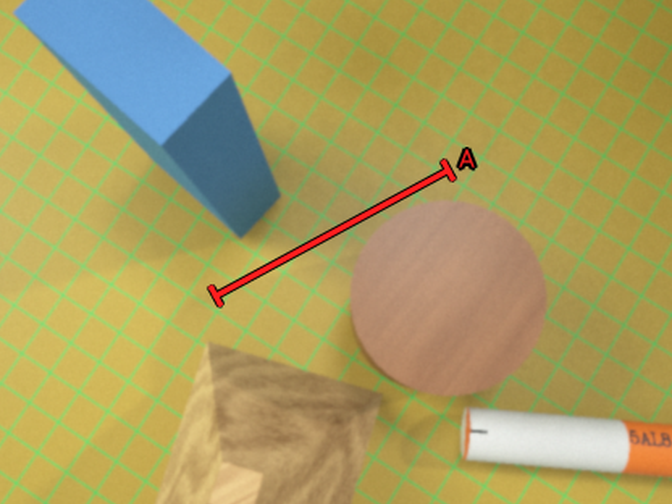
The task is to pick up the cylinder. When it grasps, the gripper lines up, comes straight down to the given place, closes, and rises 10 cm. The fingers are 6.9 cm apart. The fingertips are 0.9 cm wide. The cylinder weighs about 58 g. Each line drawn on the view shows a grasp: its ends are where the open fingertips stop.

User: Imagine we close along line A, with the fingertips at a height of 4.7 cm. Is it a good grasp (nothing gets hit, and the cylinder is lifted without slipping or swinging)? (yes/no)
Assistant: no
